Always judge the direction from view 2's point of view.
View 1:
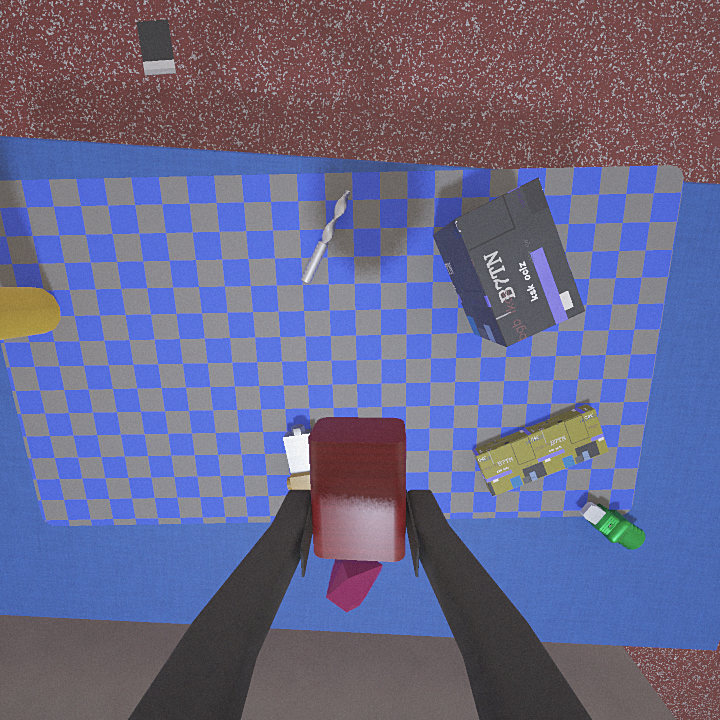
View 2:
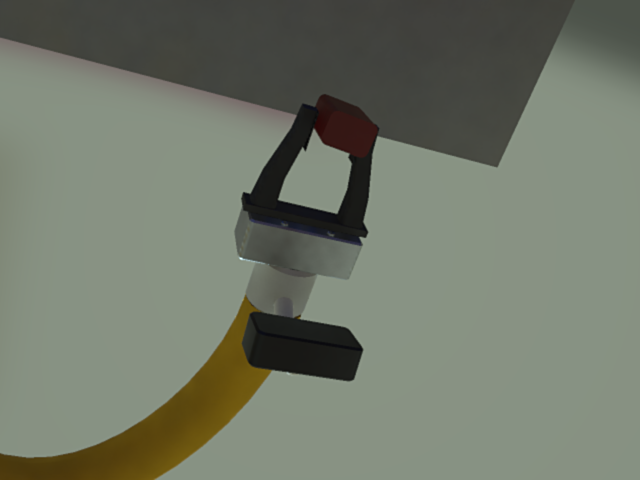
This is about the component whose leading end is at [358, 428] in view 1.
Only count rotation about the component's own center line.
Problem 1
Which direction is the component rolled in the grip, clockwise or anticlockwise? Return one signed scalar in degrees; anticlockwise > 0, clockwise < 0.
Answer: -5
